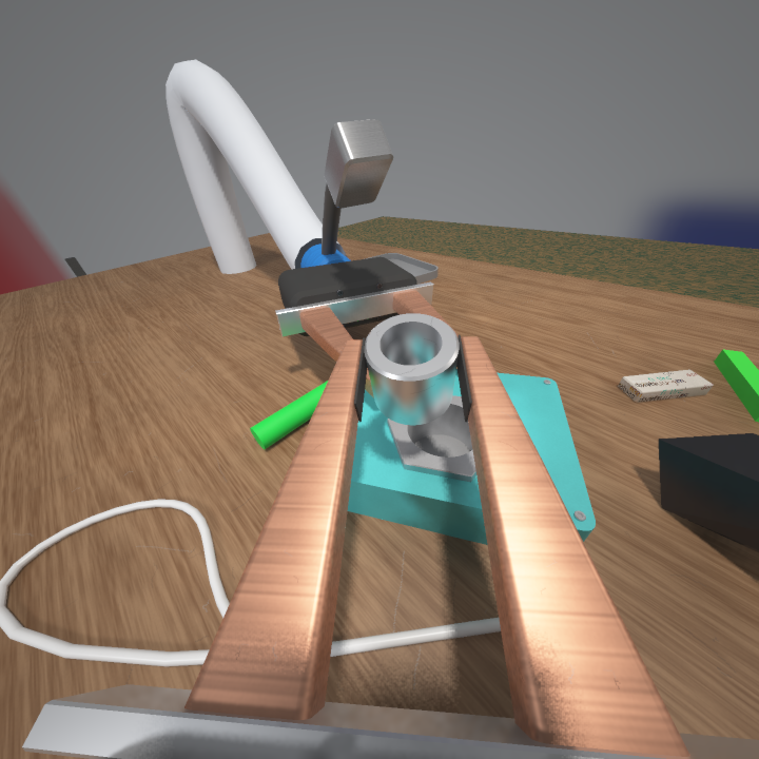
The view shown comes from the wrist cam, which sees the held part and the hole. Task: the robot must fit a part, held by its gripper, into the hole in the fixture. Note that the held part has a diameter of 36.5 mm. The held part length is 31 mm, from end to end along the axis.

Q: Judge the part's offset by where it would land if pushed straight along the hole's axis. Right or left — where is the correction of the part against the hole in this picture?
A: Right

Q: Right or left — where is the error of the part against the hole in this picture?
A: Left

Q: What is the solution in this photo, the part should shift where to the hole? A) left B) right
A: B

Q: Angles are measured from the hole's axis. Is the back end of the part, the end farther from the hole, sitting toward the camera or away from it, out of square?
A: Toward the camera

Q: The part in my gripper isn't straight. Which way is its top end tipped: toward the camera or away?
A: Toward the camera.

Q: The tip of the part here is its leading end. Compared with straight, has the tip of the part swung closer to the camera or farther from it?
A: farther
